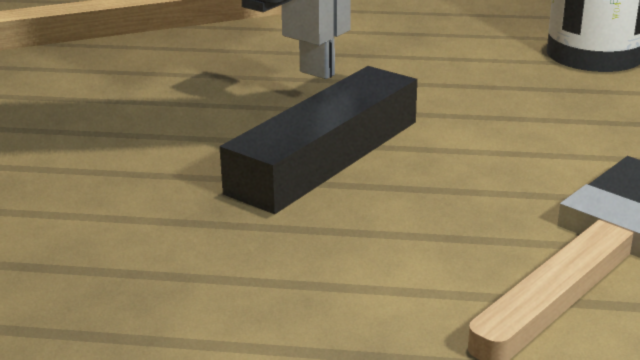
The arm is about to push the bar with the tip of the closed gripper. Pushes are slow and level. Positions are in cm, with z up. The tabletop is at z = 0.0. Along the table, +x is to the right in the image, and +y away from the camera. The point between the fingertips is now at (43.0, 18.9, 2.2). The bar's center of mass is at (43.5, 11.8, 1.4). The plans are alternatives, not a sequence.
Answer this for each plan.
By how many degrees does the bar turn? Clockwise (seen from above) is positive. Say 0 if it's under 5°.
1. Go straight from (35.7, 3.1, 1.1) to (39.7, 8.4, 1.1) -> 0
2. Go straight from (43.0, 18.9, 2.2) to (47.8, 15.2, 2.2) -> 28
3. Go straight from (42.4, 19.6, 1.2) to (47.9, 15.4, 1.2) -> 27
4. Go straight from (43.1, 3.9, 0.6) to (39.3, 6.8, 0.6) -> 19
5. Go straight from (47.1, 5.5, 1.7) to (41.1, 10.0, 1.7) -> 28
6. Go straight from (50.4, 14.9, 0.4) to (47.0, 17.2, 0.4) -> -21
